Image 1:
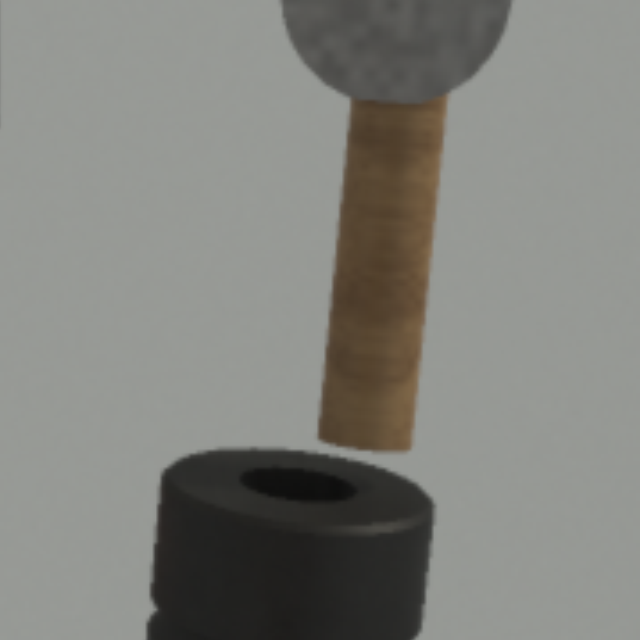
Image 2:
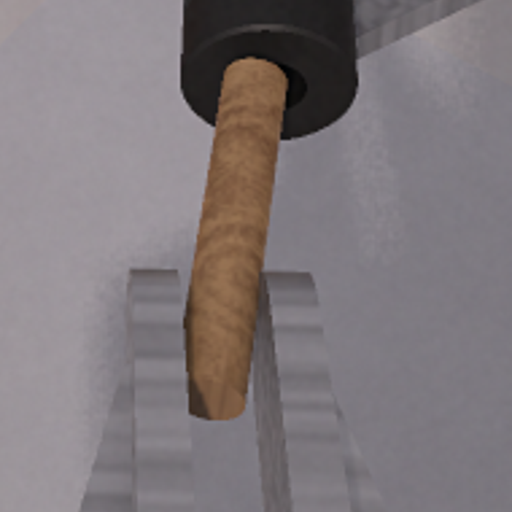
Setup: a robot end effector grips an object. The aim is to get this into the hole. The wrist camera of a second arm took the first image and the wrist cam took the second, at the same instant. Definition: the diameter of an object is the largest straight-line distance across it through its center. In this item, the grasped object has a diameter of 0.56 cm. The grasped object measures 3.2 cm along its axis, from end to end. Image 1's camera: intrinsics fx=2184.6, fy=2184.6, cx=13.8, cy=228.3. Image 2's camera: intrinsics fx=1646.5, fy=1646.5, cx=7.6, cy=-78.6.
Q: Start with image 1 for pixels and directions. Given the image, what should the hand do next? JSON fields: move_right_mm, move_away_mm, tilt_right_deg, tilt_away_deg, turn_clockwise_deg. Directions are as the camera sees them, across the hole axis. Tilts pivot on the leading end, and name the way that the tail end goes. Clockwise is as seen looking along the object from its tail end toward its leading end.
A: {"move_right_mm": -3.6, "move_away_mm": -1.7, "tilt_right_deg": 0, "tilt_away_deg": -6, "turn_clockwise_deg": 0}
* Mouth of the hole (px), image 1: [297, 484]
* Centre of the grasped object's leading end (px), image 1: [364, 443]
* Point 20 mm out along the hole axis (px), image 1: [332, 148]
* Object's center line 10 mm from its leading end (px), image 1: [381, 275]
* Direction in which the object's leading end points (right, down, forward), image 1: [-0.09, 0.99, 0.07]
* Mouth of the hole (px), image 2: [268, 87]
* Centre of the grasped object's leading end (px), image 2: [255, 80]
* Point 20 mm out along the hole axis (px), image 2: [269, 270]
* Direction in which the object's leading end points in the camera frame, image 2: [0.22, -0.67, 0.71]
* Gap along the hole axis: 2.5 mm
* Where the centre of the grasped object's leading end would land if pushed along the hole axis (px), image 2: [255, 59]
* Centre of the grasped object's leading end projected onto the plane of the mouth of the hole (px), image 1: [359, 483]
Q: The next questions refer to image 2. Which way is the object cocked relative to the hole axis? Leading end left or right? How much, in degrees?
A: 6° right
